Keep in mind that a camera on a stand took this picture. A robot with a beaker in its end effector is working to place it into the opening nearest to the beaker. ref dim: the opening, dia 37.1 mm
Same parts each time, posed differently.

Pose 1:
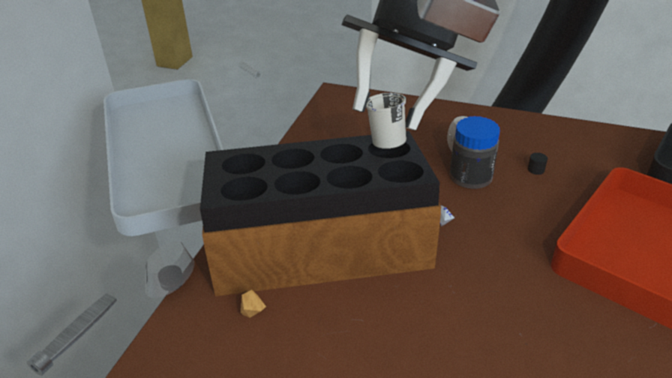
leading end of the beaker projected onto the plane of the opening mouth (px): (389, 146)

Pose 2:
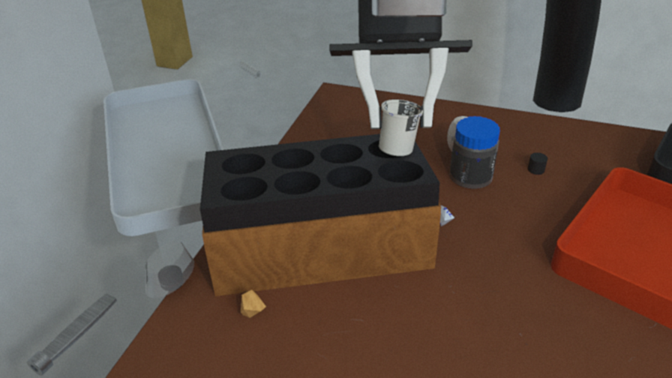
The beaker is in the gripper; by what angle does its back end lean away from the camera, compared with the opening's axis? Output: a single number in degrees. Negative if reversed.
1
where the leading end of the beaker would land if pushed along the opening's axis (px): (395, 150)

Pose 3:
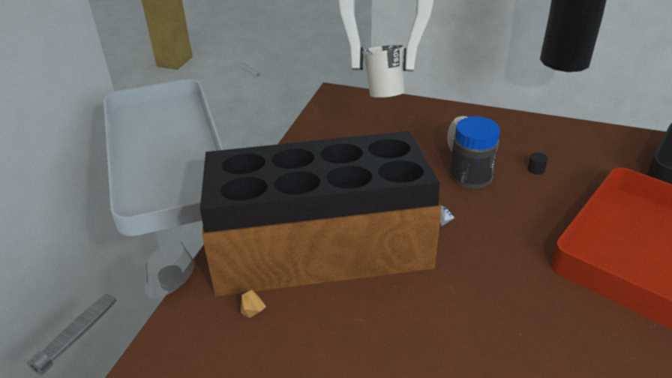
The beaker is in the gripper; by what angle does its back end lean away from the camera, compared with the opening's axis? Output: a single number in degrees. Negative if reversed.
11
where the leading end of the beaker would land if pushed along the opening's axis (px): (387, 144)

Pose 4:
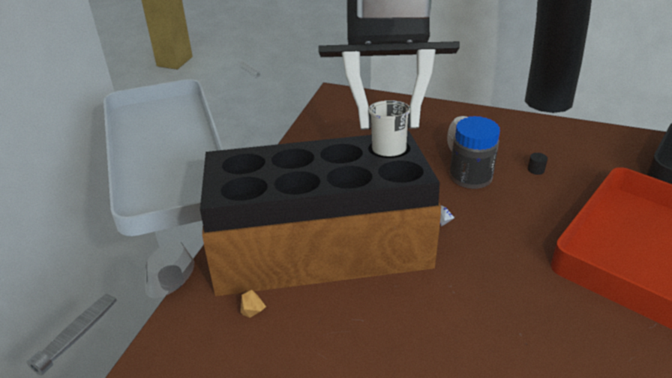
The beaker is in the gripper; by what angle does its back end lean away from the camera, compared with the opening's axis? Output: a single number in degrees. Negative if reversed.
0
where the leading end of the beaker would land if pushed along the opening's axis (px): (389, 148)

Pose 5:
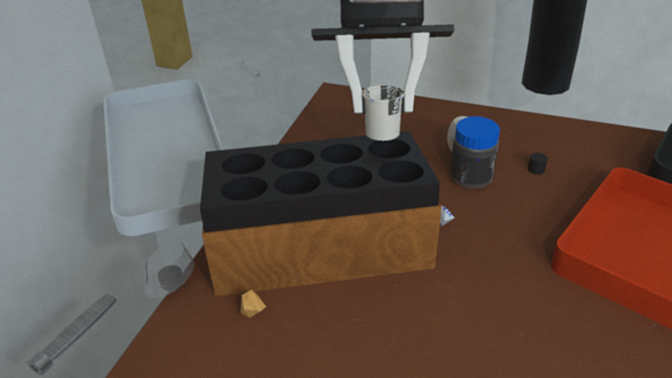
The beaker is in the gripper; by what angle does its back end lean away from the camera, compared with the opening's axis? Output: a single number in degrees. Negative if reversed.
0
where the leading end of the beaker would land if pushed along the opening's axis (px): (382, 146)

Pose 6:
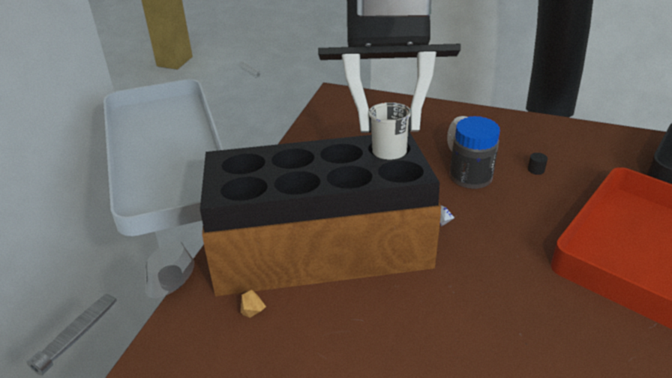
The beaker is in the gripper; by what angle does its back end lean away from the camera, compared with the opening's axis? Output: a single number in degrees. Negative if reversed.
-2
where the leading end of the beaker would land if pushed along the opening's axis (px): (389, 151)

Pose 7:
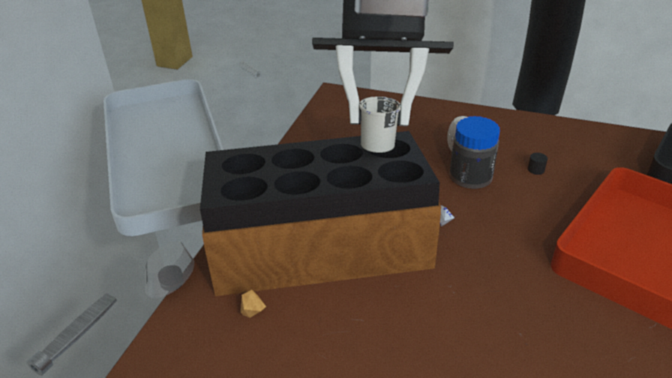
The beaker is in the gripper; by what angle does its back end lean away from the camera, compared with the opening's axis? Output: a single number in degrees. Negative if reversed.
-1
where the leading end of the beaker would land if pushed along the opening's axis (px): (377, 147)

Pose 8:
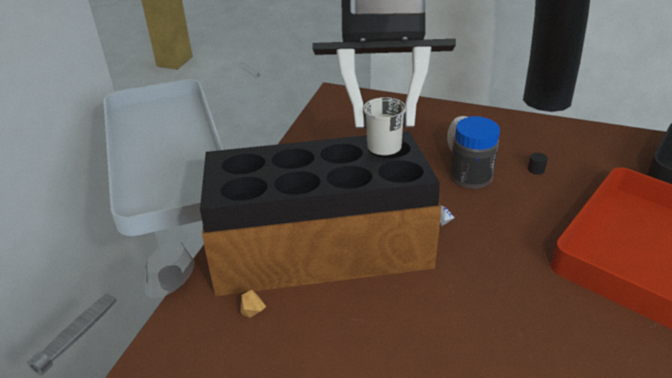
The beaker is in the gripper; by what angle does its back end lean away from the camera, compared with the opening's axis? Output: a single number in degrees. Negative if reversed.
-5
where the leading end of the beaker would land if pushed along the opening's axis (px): (384, 150)
